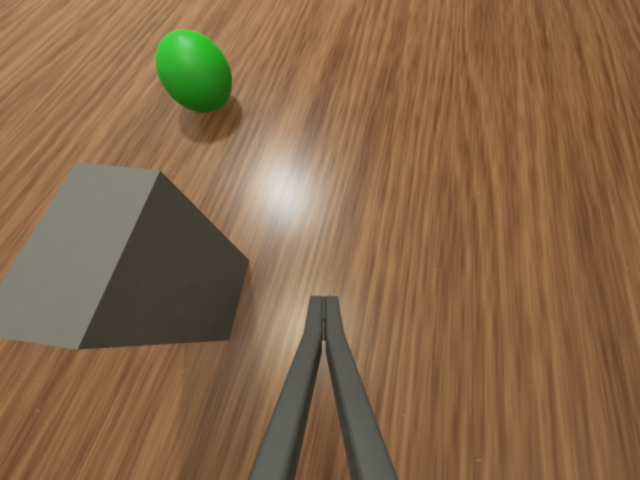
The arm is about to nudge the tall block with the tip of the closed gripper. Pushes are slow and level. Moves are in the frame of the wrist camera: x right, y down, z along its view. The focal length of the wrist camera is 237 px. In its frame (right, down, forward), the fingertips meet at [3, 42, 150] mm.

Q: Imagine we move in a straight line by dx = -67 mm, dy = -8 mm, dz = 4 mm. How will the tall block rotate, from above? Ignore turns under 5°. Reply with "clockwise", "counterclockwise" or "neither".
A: neither
